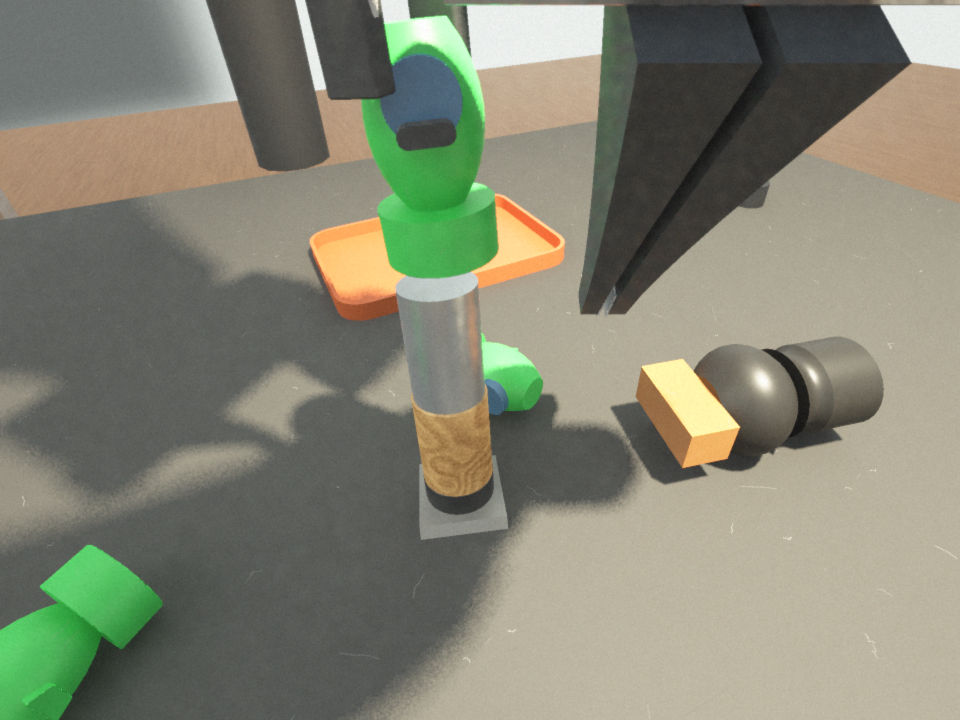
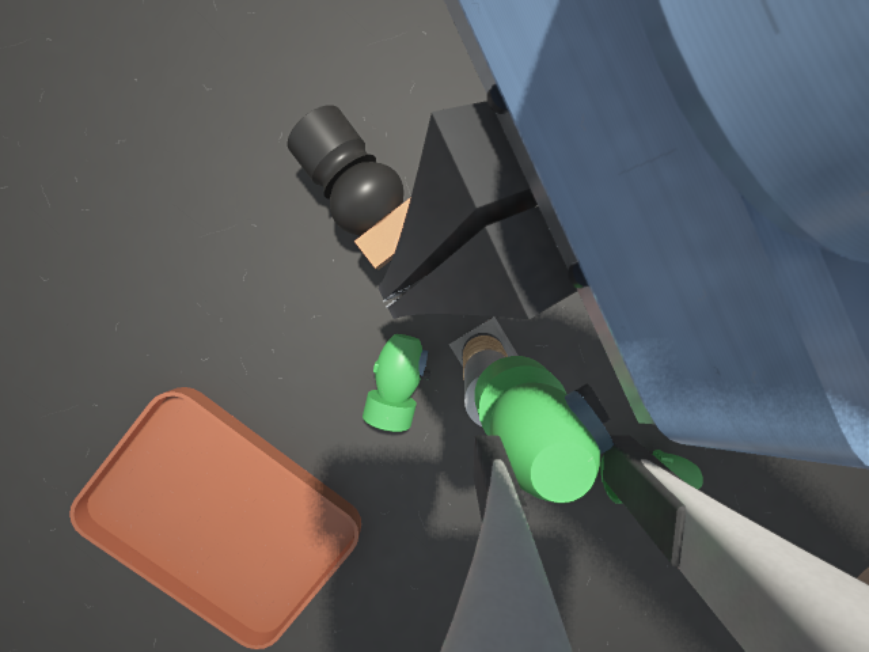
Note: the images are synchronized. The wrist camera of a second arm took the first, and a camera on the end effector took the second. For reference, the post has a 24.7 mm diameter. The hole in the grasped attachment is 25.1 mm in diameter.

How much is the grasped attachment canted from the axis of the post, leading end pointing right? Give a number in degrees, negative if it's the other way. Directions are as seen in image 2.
-4

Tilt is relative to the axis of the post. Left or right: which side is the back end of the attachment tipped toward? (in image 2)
Right

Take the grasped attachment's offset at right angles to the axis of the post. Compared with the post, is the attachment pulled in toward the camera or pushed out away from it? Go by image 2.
Pulled in

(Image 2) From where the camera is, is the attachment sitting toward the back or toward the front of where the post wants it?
front

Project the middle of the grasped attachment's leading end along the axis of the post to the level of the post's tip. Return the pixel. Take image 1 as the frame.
(448, 294)

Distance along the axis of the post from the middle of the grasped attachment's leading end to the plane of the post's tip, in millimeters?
12.4 mm

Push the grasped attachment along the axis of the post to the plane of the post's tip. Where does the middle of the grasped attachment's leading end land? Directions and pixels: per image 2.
(510, 384)

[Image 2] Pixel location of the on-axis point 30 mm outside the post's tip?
(502, 433)

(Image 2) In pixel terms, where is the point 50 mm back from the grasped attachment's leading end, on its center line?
(559, 466)

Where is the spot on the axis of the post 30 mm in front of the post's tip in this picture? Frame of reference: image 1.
(424, 179)

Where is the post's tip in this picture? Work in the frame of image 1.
(436, 283)

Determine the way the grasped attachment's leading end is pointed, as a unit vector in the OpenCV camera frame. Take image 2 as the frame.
[0.00, -0.16, 0.99]

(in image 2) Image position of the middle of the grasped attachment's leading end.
(514, 394)

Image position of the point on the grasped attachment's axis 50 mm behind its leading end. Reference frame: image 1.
(412, 35)

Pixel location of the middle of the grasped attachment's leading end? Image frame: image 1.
(443, 253)

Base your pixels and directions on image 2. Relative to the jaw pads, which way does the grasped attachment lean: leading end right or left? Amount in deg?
0°

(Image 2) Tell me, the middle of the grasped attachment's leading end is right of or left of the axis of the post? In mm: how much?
right, 7.9 mm

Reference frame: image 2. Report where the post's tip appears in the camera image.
(494, 401)

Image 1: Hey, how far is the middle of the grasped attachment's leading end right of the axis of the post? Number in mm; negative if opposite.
2.9
